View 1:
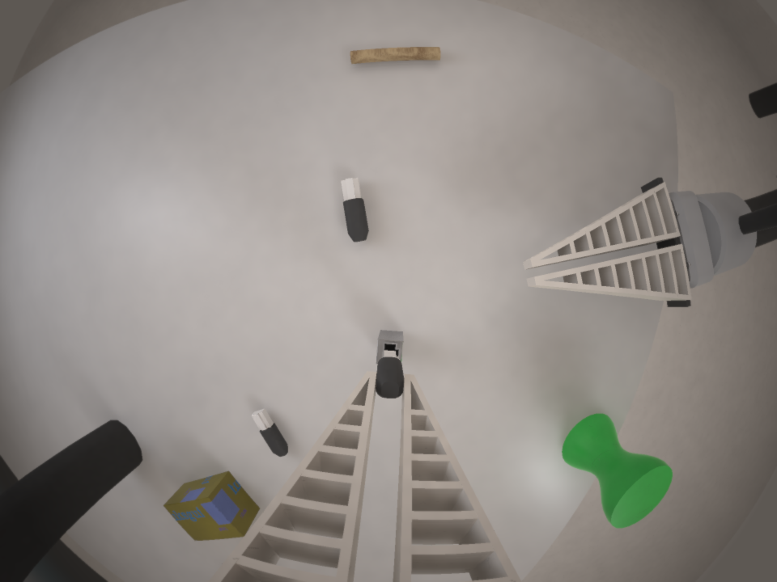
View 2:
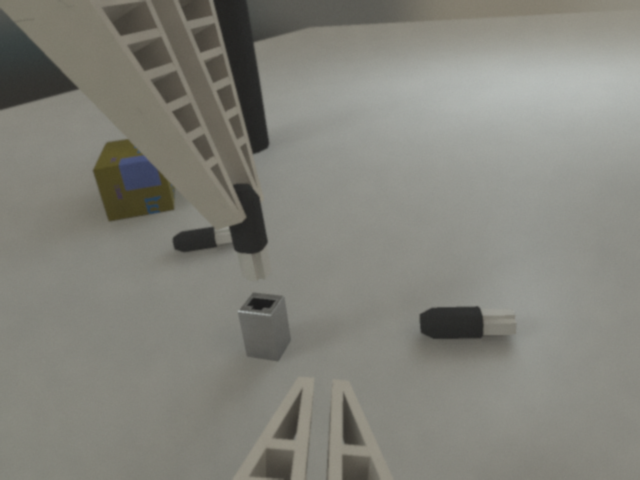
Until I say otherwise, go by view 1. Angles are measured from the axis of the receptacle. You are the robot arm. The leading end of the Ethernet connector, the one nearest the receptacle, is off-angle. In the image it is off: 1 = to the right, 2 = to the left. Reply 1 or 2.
2
